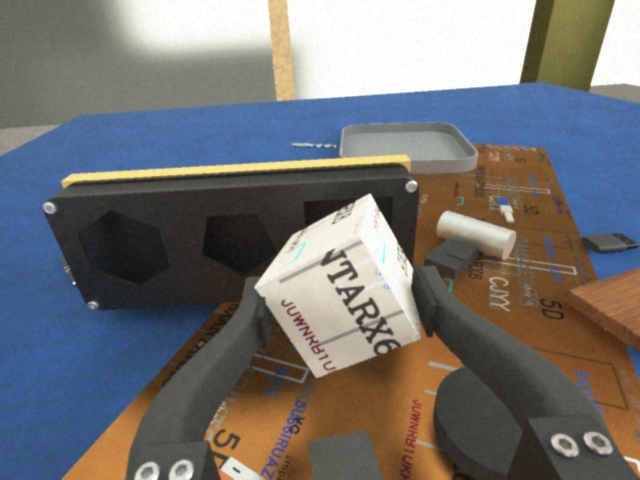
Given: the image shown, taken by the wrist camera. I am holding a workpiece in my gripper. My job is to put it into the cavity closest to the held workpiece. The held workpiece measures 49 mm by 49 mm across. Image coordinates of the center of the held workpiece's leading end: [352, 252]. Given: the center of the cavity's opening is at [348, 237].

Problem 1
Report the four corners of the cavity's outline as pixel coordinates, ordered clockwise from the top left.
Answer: [303, 201], [392, 196], [388, 269], [308, 274]

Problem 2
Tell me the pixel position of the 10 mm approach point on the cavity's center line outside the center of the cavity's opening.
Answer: [350, 246]

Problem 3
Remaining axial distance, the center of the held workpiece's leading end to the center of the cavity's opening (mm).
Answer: 17 mm

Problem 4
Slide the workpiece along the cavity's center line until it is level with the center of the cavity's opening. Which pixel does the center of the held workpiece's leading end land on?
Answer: [348, 236]

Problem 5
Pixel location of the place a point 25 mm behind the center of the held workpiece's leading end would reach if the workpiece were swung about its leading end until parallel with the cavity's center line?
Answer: [358, 279]

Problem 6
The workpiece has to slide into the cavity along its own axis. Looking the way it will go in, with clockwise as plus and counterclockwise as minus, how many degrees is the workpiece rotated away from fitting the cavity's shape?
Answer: -29°

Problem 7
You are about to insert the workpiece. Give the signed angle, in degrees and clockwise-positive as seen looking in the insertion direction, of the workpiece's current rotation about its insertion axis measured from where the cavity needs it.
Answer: -29°

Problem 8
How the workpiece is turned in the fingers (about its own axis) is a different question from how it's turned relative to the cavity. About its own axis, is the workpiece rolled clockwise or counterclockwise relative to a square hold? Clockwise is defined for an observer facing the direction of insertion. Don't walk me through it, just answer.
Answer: Counterclockwise

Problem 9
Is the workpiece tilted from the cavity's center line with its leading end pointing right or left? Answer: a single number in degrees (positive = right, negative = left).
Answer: +10

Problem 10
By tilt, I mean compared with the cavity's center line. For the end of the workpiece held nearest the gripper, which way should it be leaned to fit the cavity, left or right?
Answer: right

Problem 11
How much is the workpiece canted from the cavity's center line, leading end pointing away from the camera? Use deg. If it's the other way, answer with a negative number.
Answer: +12

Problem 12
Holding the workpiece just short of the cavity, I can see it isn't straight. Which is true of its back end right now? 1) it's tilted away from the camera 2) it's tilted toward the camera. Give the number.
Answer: 2
